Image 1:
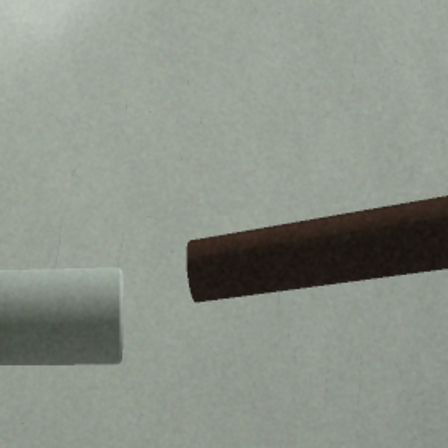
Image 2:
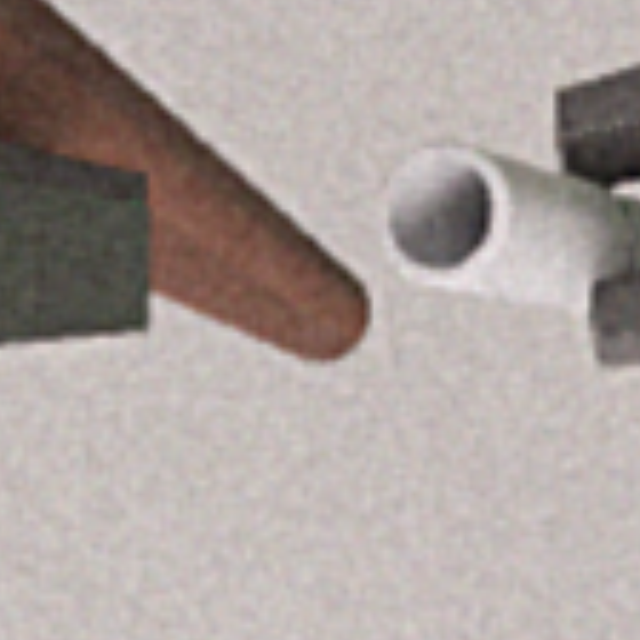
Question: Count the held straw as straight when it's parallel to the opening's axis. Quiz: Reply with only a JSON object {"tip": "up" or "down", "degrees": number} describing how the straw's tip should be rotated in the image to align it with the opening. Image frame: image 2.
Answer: {"tip": "up", "degrees": 4}
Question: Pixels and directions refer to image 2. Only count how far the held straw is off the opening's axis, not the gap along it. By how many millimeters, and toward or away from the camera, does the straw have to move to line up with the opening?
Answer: 4.3 mm toward the camera.
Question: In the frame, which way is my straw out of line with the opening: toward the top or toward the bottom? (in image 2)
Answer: bottom
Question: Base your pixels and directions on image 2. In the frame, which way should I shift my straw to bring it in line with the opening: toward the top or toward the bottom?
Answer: top
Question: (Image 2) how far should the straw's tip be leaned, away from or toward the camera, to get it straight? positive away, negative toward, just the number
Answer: -19°
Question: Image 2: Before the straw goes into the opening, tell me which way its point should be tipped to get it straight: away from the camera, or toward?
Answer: Toward
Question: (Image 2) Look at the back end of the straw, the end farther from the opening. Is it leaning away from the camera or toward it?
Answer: Toward it
